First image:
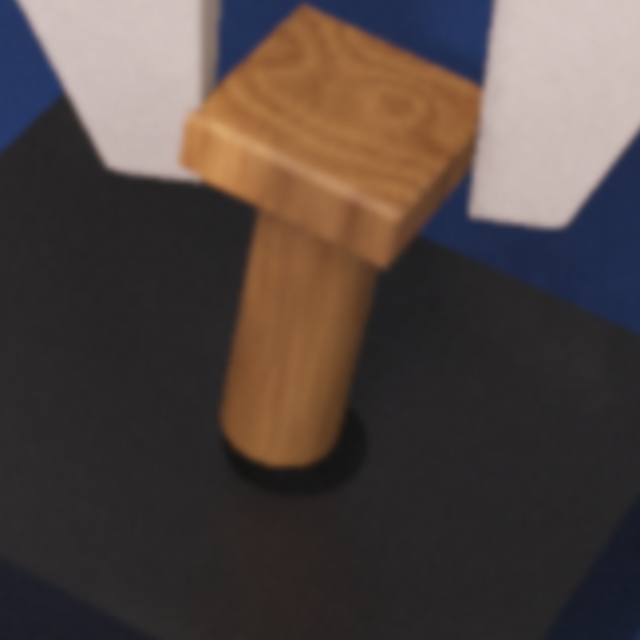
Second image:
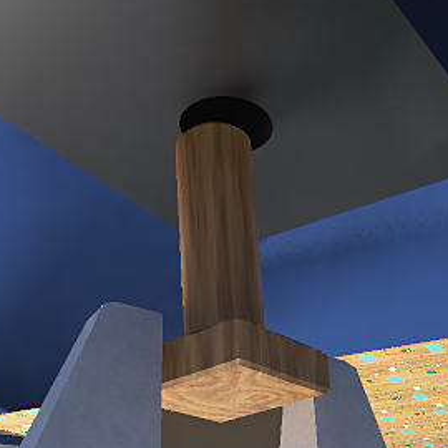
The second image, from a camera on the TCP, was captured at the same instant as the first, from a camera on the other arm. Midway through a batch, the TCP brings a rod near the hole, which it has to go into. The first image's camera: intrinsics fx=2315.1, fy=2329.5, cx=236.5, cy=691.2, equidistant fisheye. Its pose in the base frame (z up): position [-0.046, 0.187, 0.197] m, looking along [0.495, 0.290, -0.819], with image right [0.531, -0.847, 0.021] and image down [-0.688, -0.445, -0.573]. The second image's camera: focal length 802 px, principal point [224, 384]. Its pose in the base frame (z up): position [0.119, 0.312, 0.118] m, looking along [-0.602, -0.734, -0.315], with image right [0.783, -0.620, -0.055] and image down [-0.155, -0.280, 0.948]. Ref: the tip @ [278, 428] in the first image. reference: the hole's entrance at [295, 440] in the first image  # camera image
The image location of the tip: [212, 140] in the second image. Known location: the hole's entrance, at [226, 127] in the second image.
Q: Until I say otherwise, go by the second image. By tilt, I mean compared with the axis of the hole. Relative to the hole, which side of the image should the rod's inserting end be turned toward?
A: Right
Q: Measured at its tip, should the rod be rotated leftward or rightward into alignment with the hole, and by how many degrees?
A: Rightward, 6.5°
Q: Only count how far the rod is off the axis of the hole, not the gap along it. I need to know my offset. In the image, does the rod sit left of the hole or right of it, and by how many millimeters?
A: Left of it, 1.5 mm
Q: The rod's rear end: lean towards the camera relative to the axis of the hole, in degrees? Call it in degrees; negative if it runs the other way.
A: -0.6
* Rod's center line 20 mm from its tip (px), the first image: [317, 245]
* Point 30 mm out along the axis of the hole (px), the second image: [212, 348]
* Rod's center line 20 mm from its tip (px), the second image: [222, 286]
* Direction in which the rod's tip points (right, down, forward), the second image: [-0.06, -0.95, 0.30]
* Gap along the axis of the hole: 2.1 mm
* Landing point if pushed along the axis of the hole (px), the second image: [213, 126]
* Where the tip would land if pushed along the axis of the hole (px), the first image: [277, 445]
